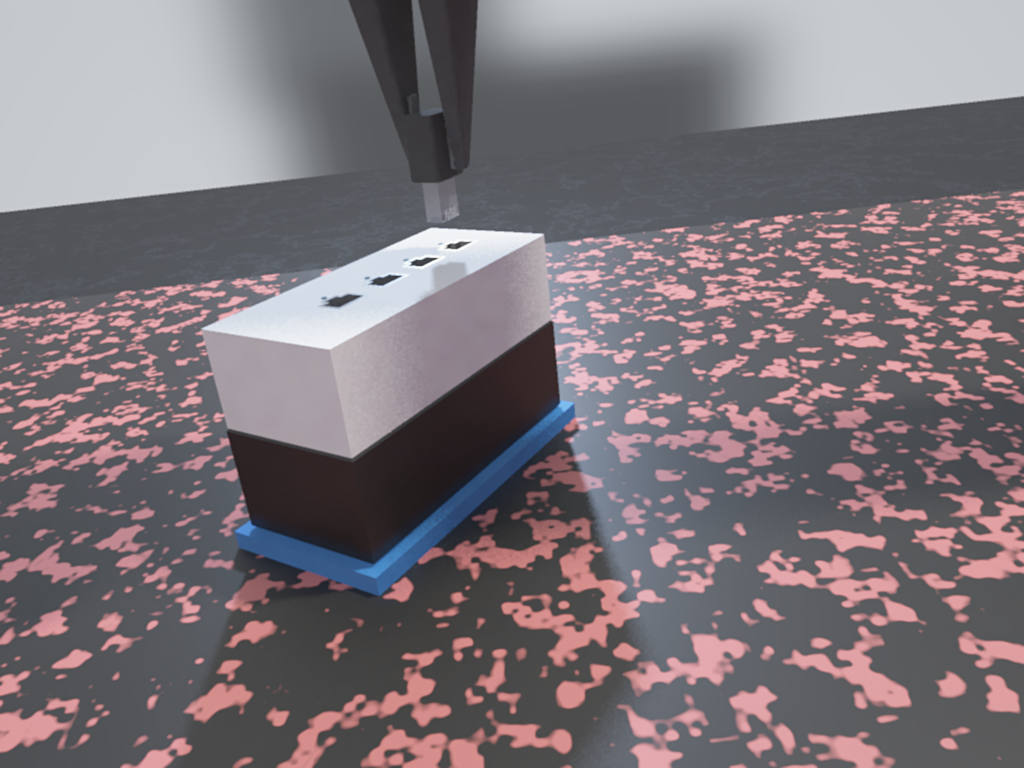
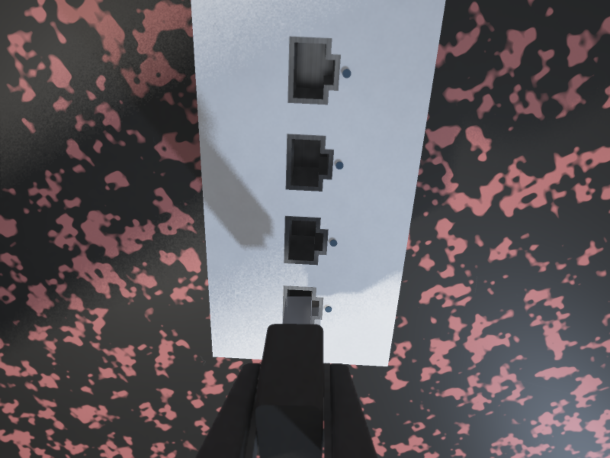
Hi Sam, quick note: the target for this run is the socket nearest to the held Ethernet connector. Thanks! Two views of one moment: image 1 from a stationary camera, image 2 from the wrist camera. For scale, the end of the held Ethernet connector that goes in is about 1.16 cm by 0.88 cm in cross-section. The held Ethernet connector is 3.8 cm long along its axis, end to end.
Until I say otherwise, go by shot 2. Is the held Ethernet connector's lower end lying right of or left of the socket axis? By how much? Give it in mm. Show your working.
Tip at (299, 314), socket at (299, 307)
Gap along the axis ≈ 12.0 mm
Pushed straight in, it lands at (301, 288)
Its miss has a component of 1.0 px right
Scale that way ≈ 3.48 px/mm
Offset = 1.0 / 3.48 = 0.3 mm
=> Right, 0.3 mm

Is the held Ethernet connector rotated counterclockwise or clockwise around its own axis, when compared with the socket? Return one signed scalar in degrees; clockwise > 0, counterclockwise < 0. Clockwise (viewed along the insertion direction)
-4

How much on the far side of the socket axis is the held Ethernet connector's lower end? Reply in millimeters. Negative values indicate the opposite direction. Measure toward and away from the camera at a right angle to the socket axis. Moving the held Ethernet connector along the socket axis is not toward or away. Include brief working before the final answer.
Shot 2: tip at (299, 314), socket at (299, 307)
Shot 1: tip at (443, 218), socket at (458, 245)
Let g be the gap along the axis, d the offset away from shot 2's camera, and s the offset to the right in shot 2
s ≈ 0.3 mm
In shot 2 it looks 1.8 mm out along the axis: 0.59 g + 0.81 d = 1.8
In shot 1 it looks 10.4 mm out along the axis: 0.97 g + 0.2 d + 0.16 s = 10.4
Solving: g = 12.0 mm, d = -6.5 mm
=> -6.5

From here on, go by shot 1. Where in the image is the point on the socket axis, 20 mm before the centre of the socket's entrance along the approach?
(451, 193)

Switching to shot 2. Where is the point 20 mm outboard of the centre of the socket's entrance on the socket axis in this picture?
(295, 354)

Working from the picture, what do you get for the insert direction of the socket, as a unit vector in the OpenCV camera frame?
[0.03, -0.44, 0.90]

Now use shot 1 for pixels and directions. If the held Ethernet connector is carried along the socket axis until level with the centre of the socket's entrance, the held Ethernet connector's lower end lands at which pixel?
(447, 250)
